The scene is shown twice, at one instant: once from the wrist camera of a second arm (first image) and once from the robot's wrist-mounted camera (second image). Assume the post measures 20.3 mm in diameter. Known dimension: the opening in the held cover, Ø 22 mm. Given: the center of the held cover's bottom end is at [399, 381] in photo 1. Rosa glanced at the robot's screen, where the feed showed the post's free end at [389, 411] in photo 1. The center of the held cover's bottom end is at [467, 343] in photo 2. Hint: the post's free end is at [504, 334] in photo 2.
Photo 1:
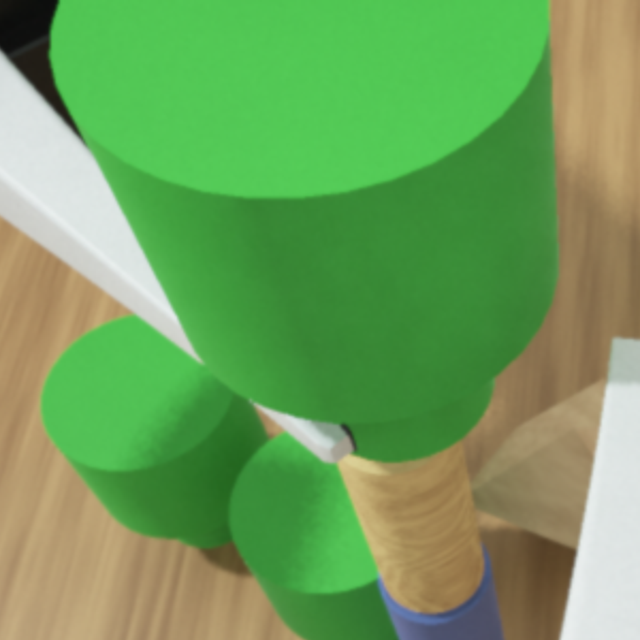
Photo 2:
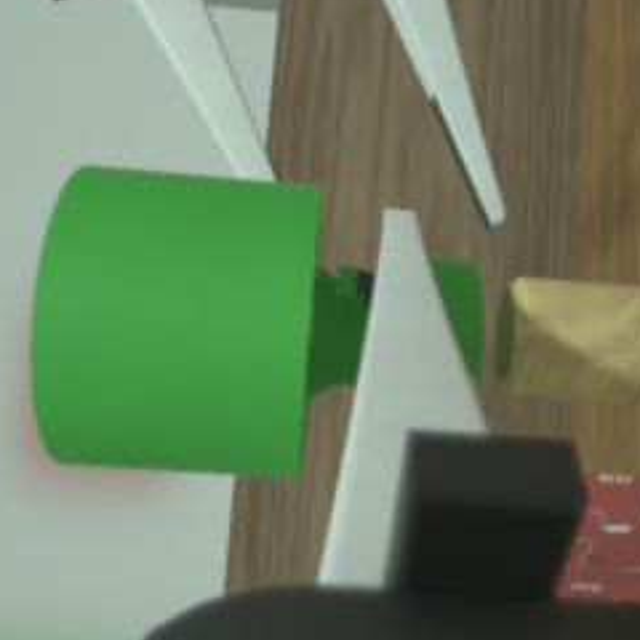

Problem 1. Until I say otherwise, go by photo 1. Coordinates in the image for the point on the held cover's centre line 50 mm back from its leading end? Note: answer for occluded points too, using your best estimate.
[334, 130]

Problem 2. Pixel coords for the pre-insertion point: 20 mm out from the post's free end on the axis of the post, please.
[366, 333]

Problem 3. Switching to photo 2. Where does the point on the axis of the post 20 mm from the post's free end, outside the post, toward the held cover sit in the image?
[388, 325]

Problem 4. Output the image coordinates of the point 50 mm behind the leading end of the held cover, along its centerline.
[176, 321]

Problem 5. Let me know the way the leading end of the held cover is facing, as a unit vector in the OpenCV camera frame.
[0.99, 0.08, 0.08]

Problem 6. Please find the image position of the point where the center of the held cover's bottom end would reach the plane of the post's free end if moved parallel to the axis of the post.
[500, 346]

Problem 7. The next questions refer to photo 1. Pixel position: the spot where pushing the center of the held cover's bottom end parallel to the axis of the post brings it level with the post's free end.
[405, 403]

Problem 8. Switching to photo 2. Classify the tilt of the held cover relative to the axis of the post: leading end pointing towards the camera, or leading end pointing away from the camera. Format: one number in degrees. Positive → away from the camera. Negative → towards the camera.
0

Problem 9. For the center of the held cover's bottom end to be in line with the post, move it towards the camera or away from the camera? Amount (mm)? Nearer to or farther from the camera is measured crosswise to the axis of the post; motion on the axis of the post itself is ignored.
Towards, 2.0 mm

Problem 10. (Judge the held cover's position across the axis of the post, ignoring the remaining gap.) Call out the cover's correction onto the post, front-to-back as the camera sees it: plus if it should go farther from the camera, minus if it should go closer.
-2.0 mm

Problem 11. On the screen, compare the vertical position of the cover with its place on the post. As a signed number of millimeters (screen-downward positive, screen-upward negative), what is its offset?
+2.0 mm

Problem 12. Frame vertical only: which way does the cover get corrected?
Toward the top

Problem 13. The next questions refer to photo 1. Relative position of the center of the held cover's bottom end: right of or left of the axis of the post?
Right

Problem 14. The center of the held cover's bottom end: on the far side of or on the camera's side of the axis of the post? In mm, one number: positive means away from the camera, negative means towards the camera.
0.8

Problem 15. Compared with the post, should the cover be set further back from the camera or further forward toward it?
Further forward
